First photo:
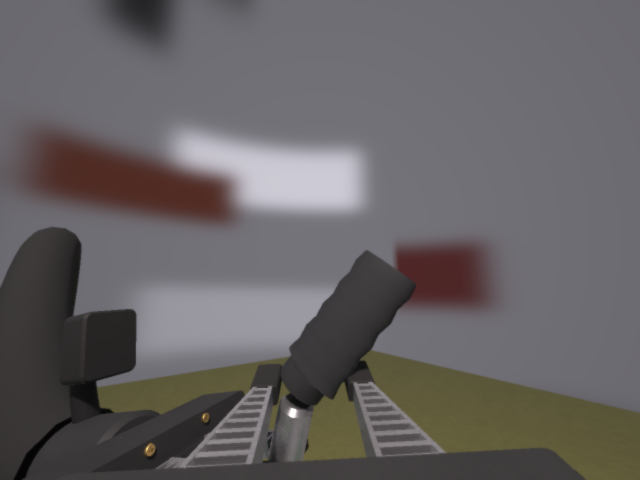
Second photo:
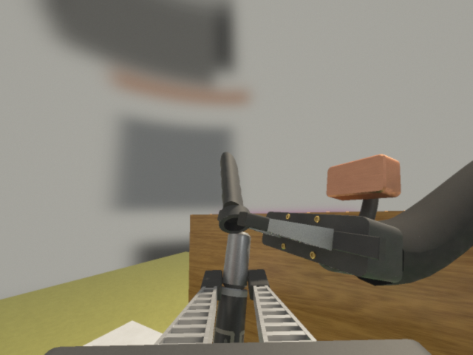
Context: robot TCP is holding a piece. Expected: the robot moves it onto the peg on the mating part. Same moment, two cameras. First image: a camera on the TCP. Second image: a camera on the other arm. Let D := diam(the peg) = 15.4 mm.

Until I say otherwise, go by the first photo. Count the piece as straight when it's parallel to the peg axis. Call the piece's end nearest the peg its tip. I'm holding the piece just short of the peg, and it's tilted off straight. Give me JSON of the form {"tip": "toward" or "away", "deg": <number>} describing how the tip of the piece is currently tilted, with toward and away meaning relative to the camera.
{"tip": "toward", "deg": 3}
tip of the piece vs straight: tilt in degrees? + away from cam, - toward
-3°
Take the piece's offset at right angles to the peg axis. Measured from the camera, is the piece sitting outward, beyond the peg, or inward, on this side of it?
Outward
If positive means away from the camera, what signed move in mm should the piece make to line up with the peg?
-4 mm
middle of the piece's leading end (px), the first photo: (299, 384)
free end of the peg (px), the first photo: (297, 400)
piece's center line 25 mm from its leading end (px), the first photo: (332, 341)
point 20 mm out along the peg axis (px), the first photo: (306, 357)
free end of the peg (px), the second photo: (239, 233)
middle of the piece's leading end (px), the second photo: (235, 224)
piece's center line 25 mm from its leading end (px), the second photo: (232, 197)
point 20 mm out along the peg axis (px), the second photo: (242, 204)
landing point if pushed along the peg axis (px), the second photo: (234, 231)
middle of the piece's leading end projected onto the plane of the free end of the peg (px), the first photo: (297, 394)
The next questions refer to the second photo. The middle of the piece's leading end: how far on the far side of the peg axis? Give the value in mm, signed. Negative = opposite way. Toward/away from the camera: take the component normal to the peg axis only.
-2
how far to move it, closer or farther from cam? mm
farther, 2 mm
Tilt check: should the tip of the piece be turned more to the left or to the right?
left
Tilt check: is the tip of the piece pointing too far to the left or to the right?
right
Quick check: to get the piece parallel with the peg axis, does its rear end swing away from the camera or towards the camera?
towards
